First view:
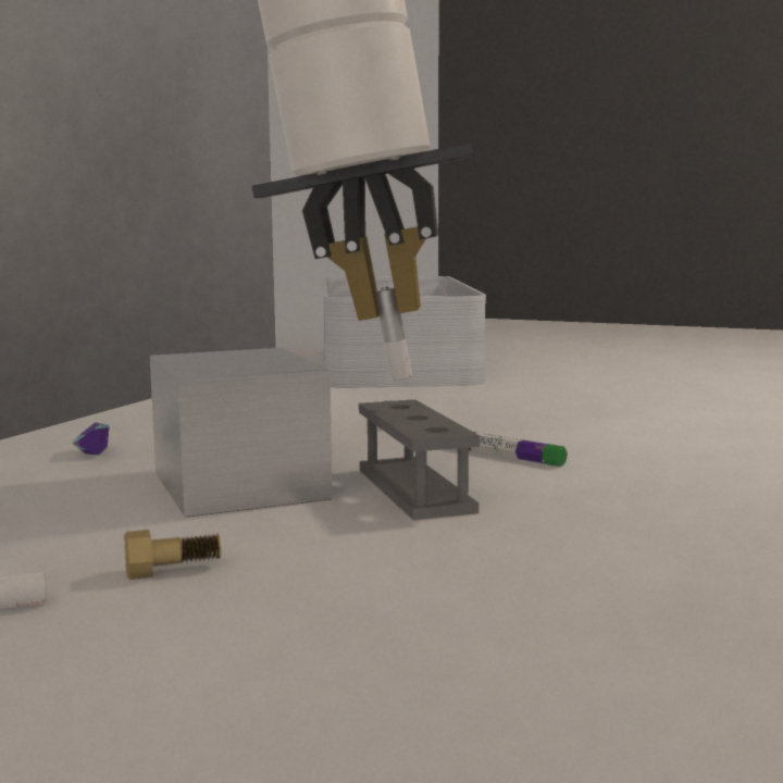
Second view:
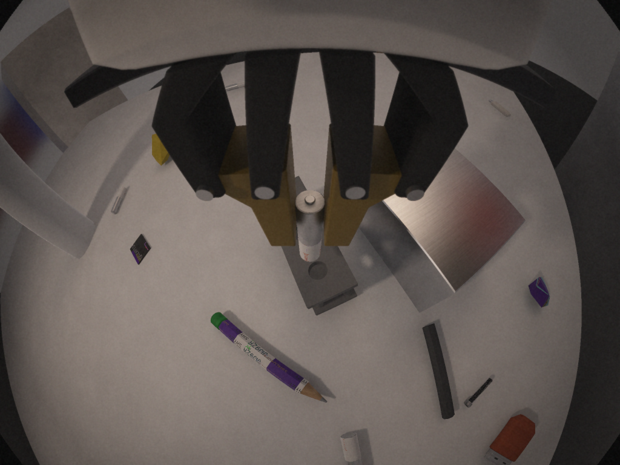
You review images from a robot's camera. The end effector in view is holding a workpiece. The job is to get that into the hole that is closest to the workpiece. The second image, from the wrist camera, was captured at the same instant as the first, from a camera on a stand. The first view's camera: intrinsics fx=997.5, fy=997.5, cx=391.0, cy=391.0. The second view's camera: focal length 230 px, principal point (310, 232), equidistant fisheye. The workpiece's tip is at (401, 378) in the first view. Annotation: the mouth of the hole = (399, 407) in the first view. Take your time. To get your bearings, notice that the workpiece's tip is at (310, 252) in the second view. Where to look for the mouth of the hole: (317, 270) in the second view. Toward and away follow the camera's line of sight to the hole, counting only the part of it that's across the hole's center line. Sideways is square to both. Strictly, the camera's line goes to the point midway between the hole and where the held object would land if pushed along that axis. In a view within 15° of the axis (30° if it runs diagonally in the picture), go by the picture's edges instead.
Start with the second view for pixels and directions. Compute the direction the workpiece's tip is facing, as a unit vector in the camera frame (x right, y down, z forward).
[0.00, 0.48, 0.88]
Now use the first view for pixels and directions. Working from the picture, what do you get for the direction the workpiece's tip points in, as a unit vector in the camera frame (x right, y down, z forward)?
[0.18, 0.97, 0.17]
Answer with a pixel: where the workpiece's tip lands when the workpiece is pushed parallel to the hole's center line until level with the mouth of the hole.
(402, 409)
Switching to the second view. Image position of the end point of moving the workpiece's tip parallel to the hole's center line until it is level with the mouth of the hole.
(314, 262)
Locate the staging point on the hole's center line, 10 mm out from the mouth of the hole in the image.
(315, 264)
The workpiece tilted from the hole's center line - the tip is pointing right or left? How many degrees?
Left, 10°
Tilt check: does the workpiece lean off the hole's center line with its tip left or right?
Left
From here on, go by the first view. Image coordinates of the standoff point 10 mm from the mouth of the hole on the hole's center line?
(399, 387)
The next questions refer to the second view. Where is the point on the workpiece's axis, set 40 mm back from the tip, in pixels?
(310, 207)
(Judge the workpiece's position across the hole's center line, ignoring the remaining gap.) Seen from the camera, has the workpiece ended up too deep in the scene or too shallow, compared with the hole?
Too deep
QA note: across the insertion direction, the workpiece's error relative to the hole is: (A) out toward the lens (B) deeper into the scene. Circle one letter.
B
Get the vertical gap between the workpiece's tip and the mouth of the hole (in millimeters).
15 mm
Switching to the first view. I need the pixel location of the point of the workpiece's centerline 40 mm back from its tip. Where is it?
(386, 297)
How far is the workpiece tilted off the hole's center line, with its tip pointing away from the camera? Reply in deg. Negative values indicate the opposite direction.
0
